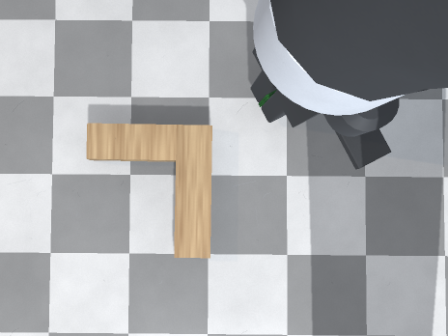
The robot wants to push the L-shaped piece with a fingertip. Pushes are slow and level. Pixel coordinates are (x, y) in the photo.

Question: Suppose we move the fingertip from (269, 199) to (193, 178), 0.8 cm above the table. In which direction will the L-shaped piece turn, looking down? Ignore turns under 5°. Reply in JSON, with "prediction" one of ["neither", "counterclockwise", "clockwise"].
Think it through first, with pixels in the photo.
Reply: In the photo, it goes mostly left.
The center of mass is at (168, 171).
The push's line passes through the center of mass.
Pushing left, through the center of mass, slides it with almost no turn.
Answer: {"prediction": "neither"}
